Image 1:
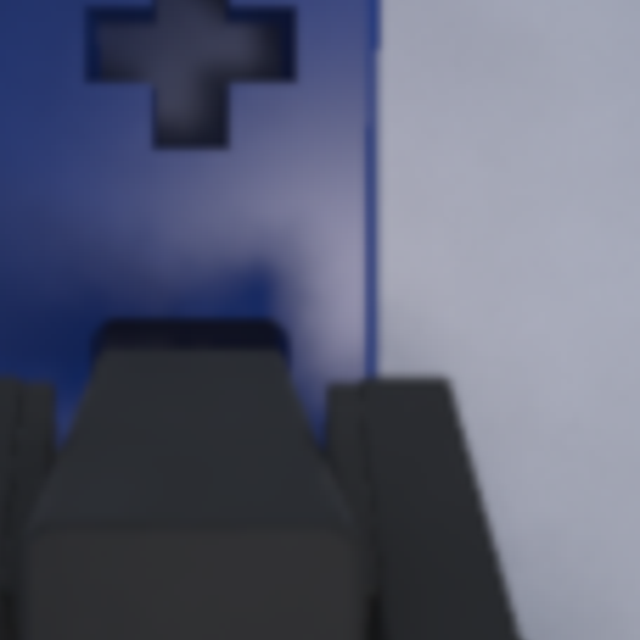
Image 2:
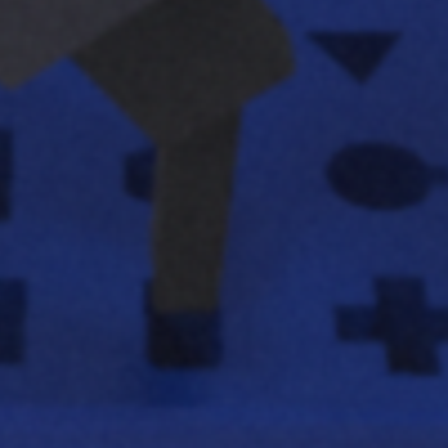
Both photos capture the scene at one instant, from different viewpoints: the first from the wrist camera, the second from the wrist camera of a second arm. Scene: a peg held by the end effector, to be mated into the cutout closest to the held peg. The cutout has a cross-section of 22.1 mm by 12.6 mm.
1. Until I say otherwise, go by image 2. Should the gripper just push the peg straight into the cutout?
Yes. It's lined up and straight, so push it straight in.

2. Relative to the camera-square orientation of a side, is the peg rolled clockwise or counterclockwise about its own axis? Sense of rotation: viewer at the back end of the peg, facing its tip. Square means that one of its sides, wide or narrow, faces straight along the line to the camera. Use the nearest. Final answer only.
Counterclockwise
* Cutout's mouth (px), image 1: [190, 374]
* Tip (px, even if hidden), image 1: [190, 397]
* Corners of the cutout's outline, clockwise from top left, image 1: [89, 317], [291, 317], [291, 430], [90, 430]
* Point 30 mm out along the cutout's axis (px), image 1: [191, 419]
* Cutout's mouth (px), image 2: [183, 321]
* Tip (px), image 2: [183, 271]
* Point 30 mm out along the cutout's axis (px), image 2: [198, 181]
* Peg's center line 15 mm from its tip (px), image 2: [190, 199]
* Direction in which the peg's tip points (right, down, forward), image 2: [0.05, 0.65, 0.76]
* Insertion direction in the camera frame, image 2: [0.05, 0.65, 0.76]
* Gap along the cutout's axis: 11.3 mm
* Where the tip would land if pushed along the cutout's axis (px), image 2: [178, 321]
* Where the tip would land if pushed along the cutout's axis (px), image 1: [190, 381]
